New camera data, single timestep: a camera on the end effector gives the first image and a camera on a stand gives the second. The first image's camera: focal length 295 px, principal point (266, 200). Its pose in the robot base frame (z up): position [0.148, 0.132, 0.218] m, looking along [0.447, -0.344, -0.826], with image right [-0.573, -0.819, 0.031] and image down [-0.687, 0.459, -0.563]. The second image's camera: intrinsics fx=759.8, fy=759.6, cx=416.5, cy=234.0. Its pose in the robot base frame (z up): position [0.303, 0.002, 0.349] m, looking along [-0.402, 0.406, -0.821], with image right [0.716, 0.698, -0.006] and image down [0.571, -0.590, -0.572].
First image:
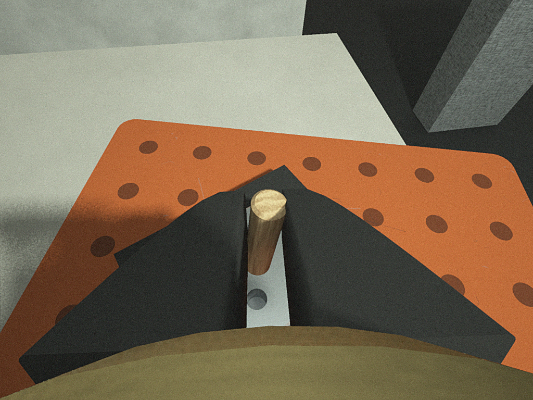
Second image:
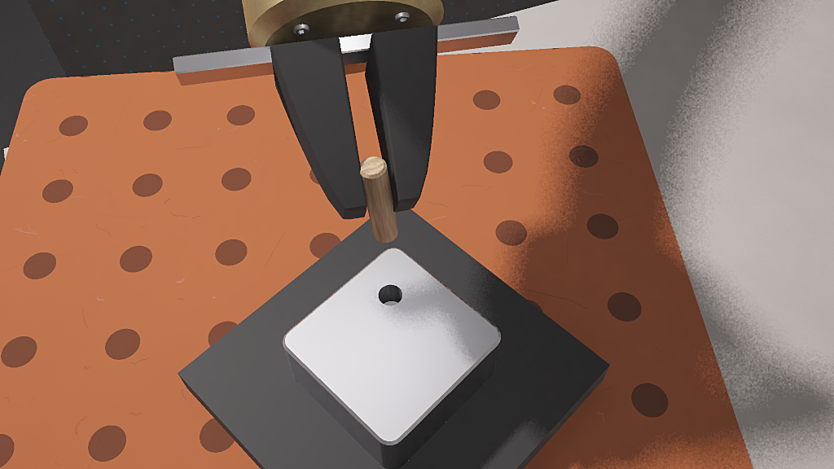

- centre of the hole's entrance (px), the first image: (256, 299)
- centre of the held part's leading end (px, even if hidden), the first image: (257, 263)
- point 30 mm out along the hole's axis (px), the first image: (257, 277)
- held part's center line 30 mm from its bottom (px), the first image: (265, 221)
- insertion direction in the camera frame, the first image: [-0.03, 0.56, 0.83]
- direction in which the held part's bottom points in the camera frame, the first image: [-0.11, 0.56, 0.82]
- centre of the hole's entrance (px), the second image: (390, 295)
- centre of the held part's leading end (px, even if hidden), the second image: (386, 233)
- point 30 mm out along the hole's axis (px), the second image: (387, 255)
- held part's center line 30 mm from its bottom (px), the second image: (375, 183)
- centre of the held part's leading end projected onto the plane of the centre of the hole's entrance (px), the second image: (390, 294)
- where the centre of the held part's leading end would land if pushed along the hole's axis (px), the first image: (256, 299)
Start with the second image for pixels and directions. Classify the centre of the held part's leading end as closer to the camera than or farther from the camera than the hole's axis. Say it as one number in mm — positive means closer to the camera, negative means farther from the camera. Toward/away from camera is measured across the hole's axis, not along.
-0.2
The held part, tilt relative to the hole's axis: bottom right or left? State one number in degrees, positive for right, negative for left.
4
